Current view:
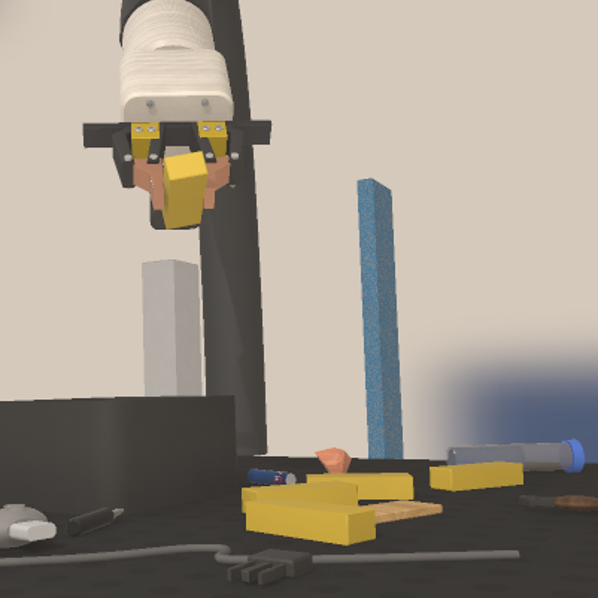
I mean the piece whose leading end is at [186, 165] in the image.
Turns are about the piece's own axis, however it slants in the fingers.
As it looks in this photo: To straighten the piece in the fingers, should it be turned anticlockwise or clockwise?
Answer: Clockwise

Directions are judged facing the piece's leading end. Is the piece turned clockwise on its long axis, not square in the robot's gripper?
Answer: No

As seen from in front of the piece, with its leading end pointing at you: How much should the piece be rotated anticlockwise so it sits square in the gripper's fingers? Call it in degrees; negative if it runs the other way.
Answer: -10

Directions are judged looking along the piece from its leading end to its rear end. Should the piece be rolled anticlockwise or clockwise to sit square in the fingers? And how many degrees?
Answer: 10° clockwise
